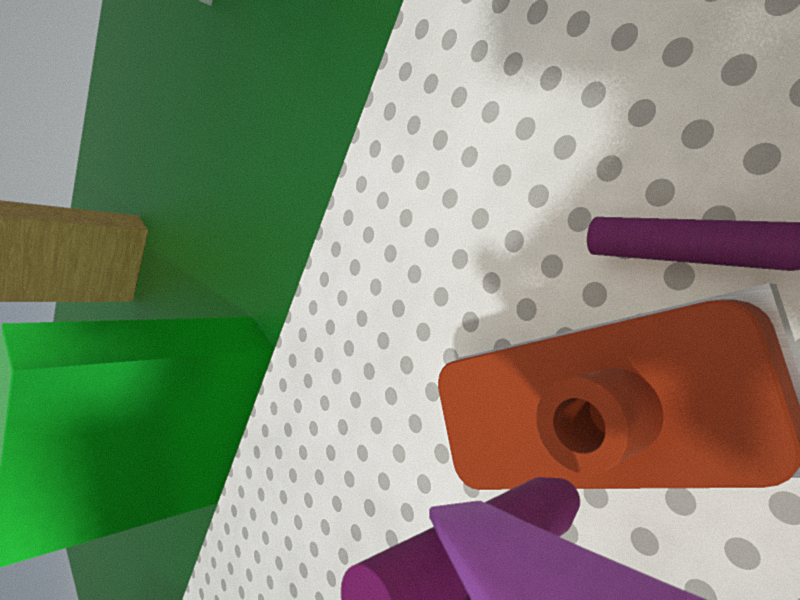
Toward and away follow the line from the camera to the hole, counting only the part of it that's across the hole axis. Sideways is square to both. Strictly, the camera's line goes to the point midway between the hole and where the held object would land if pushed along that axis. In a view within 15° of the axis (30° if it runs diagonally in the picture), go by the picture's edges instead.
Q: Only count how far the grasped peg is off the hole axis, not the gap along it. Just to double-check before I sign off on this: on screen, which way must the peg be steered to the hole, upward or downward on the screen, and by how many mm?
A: Upward, 13.5 mm
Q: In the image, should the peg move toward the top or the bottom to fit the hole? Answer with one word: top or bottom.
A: top
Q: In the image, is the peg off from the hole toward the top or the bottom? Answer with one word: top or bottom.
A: bottom
